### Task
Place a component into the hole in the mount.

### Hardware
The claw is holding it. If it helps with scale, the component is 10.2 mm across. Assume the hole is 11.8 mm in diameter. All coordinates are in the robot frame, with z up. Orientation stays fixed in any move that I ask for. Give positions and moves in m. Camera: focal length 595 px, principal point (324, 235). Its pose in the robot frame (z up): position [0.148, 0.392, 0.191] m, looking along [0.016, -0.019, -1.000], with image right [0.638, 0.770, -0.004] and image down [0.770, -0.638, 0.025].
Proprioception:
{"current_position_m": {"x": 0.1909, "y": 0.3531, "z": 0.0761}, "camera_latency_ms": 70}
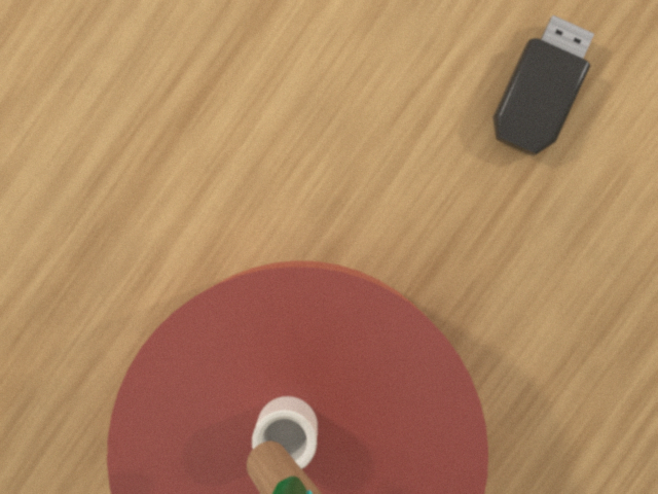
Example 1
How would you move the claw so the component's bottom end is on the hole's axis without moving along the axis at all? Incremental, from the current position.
{"x": 0.0021, "y": 0.0028, "z": 0.0000}
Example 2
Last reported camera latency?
70 ms
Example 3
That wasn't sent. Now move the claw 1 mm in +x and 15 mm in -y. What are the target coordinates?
{"x": 0.1919, "y": 0.3381, "z": 0.0761}
